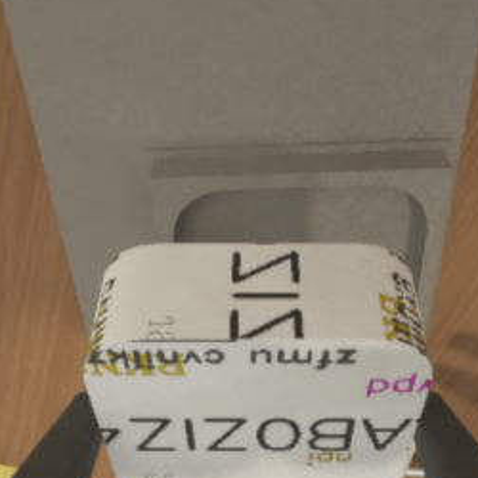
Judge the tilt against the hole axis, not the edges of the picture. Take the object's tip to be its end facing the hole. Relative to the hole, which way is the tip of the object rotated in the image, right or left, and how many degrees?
Right, 2 degrees

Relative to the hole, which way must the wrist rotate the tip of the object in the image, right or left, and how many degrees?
Left, 2 degrees

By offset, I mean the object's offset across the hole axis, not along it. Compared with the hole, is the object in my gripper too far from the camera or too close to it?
It's too close to the camera.

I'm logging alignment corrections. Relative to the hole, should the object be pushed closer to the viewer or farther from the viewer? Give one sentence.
It should be pushed farther from the viewer.

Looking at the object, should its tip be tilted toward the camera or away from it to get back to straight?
away

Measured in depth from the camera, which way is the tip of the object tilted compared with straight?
Toward the camera

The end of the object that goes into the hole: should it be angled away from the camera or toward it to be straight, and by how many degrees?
Away from the camera, 8°

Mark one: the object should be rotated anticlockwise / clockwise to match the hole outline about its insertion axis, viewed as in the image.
anticlockwise

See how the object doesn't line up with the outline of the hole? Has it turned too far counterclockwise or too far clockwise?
clockwise

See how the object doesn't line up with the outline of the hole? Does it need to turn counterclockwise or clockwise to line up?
counterclockwise

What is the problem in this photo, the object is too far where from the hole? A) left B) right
A

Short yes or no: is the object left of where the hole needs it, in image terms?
Yes

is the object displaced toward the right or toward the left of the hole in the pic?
toward the left
